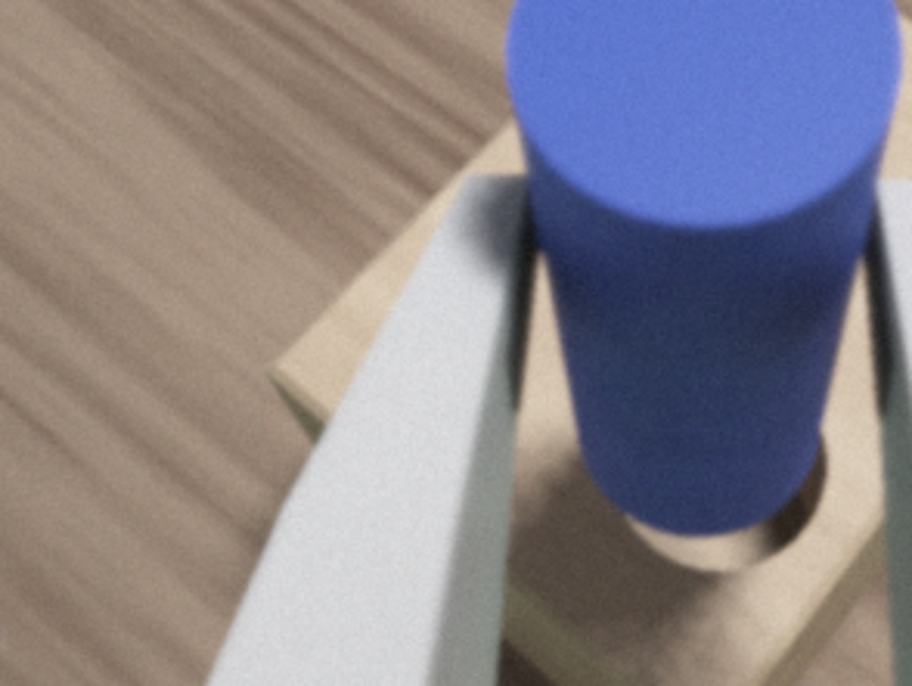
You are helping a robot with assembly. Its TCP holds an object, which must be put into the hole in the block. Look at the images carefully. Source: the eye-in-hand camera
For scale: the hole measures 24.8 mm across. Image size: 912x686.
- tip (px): (698, 413)
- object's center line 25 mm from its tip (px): (700, 321)
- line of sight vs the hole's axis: 17°
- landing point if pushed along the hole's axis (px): (697, 484)

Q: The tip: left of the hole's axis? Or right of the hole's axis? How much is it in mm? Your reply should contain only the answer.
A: 2.5 mm left

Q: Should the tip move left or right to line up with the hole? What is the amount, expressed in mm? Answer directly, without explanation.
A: 2.5 mm right

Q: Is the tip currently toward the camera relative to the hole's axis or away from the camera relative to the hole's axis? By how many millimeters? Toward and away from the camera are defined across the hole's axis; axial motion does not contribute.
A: 3.0 mm toward

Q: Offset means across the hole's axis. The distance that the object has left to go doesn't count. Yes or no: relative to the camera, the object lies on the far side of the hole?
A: No
